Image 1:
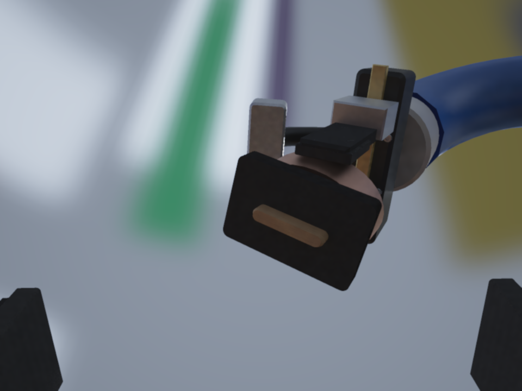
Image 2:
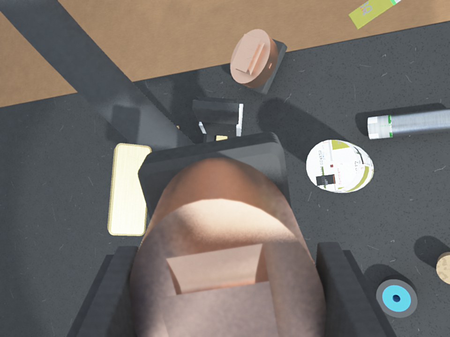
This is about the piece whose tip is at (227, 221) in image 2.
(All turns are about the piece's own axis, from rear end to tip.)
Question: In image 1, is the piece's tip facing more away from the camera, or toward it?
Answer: toward
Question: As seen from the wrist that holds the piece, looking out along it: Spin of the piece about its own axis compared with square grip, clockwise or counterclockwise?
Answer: counterclockwise
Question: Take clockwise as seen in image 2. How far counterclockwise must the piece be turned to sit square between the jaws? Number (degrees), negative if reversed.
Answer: -9
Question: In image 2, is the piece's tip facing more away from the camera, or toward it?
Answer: away
